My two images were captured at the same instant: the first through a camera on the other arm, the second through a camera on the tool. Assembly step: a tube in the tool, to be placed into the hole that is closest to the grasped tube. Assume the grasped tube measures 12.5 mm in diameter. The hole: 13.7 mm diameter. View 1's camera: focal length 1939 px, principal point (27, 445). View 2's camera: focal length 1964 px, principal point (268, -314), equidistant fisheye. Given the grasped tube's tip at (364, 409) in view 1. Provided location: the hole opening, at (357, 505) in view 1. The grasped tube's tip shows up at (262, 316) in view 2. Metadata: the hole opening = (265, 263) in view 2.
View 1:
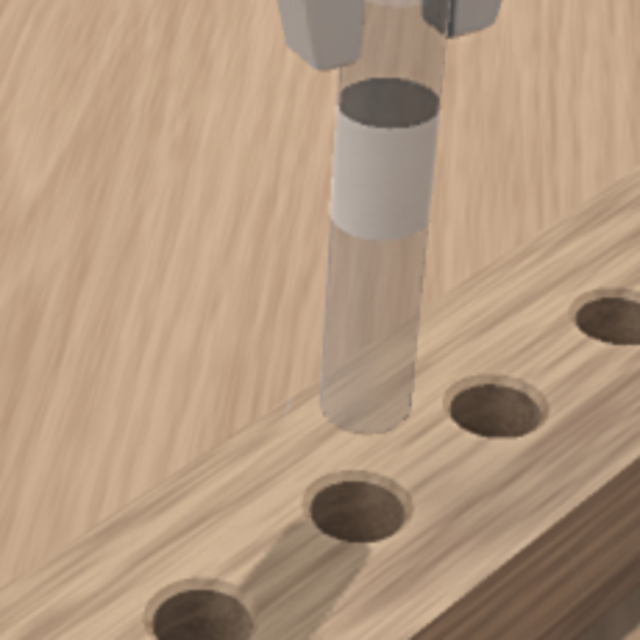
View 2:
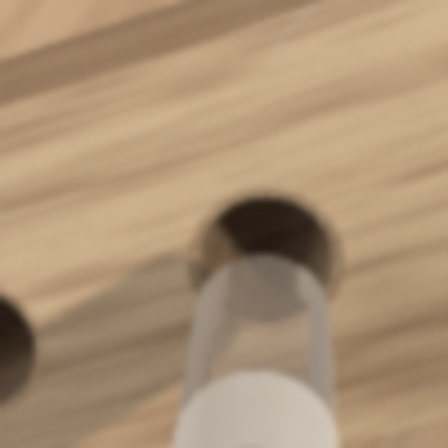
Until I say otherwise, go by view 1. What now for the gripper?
It's lined up and straight, so guide it straight in.
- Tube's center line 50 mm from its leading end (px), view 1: (389, 86)
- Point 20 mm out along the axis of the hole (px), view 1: (366, 395)
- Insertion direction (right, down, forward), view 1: [0.05, 0.77, 0.63]
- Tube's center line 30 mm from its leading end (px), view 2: (256, 437)
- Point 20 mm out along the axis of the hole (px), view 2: (262, 326)
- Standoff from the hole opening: 17.5 mm
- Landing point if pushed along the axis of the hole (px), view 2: (265, 261)
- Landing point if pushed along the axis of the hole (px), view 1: (356, 505)
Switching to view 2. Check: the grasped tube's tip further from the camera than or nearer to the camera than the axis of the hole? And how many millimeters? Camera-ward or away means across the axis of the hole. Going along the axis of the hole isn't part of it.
Nearer, 0.2 mm
